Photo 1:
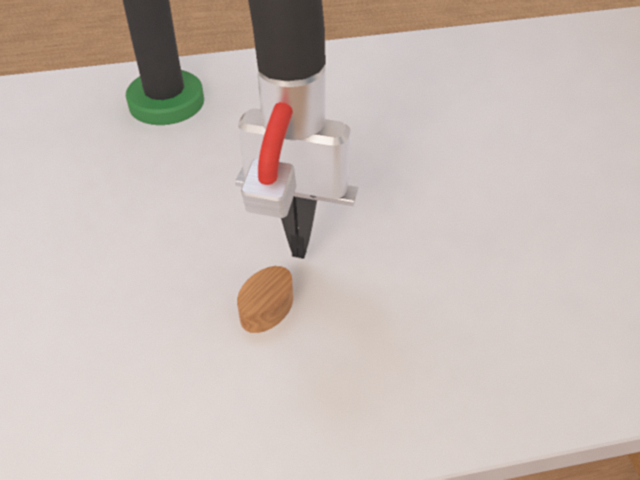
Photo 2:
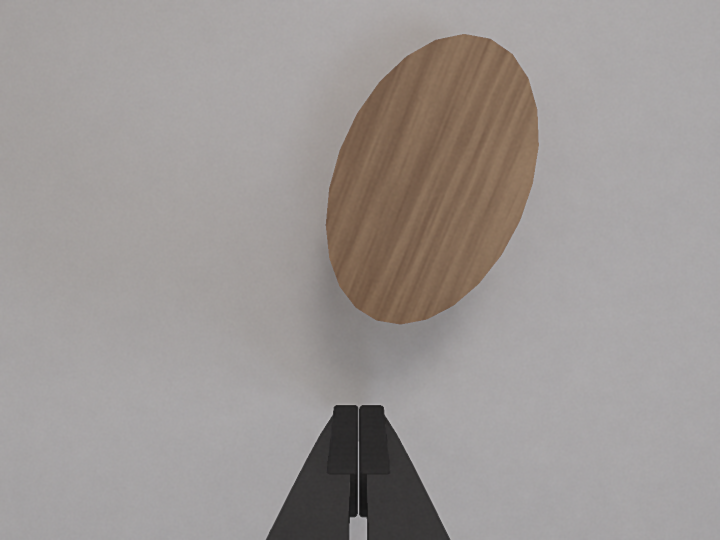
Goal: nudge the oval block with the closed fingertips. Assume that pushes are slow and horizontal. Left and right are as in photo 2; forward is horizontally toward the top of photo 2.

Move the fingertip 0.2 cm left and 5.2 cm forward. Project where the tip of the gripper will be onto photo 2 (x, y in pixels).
(348, 204)

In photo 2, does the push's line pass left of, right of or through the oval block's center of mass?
Left of it

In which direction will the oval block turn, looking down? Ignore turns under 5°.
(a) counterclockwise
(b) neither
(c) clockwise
c
